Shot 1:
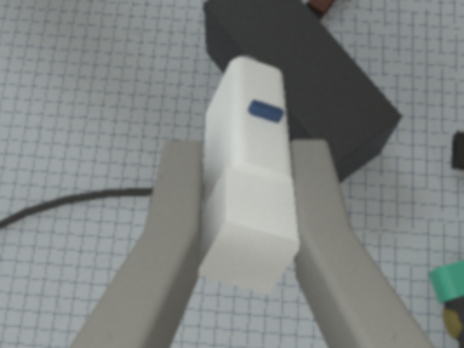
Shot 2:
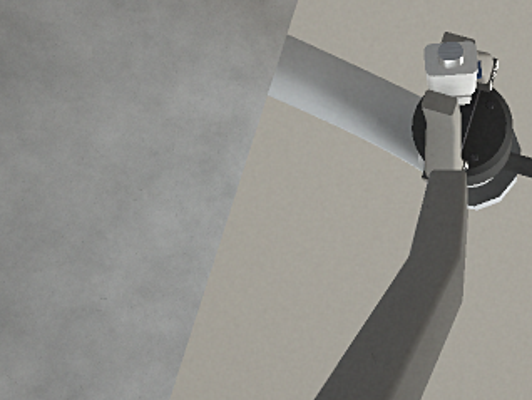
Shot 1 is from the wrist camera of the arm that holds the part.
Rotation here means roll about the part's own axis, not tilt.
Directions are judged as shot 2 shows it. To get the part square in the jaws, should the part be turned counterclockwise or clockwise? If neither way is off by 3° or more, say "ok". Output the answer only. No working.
clockwise
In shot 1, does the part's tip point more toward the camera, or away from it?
away
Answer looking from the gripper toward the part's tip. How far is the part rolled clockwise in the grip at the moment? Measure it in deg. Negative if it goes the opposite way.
+21.7
